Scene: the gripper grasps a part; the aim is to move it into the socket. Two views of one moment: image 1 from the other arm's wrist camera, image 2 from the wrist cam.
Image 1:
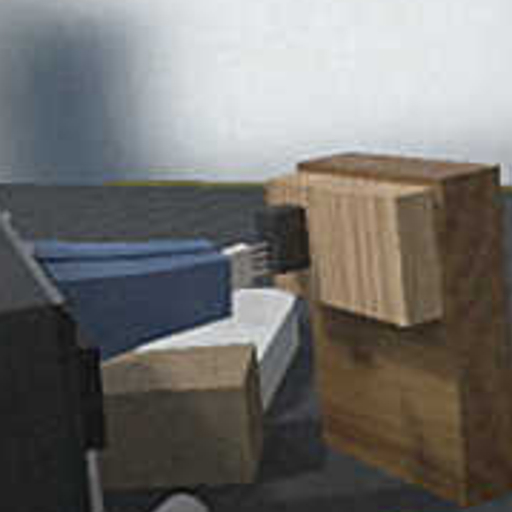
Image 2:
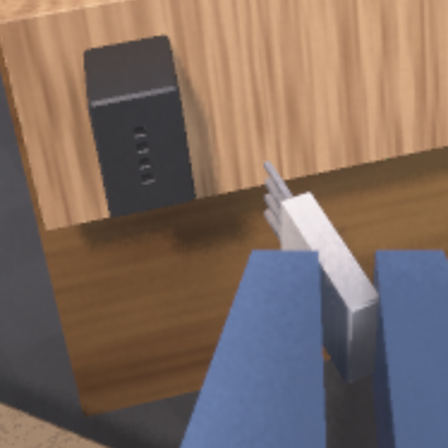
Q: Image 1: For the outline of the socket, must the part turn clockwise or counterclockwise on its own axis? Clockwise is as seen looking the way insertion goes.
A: counterclockwise
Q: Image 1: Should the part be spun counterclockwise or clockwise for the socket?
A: Counterclockwise
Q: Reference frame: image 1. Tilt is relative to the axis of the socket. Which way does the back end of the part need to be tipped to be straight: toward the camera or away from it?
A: The back end needs to be tipped away from the camera.
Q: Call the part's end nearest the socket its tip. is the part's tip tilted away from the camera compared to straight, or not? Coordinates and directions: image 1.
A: yes
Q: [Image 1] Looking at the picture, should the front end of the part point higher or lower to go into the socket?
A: lower
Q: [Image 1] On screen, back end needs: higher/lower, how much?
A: Higher, 4.8°
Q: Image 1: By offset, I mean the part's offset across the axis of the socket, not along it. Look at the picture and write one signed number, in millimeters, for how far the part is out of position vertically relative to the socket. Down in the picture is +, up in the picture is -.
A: +4.2 mm
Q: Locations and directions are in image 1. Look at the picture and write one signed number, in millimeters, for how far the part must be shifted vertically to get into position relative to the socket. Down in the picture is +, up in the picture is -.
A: -4.2 mm
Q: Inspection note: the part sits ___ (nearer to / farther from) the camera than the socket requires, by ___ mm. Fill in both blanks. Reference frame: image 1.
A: Nearer to, 13.2 mm
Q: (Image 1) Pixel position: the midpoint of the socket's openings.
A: (267, 242)
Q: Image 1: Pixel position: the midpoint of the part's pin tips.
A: (266, 257)
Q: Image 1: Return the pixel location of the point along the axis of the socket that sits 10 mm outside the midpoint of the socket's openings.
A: (238, 249)
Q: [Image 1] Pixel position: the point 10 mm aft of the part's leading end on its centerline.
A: (241, 266)
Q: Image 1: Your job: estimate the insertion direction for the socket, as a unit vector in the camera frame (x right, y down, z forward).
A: [0.87, -0.18, 0.47]
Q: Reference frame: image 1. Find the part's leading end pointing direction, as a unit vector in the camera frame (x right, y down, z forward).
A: [0.73, -0.23, 0.64]
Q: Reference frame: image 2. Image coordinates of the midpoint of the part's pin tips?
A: (267, 188)
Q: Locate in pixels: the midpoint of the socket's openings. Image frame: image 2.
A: (143, 155)
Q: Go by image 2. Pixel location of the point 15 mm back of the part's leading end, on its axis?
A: (322, 277)
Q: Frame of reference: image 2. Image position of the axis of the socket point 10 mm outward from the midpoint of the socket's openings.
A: (152, 212)
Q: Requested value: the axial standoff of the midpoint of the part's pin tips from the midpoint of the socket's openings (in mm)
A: 9.3
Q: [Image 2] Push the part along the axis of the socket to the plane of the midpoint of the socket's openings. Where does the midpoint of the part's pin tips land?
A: (253, 138)
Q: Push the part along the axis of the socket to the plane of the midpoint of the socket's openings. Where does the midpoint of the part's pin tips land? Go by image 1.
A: (293, 250)
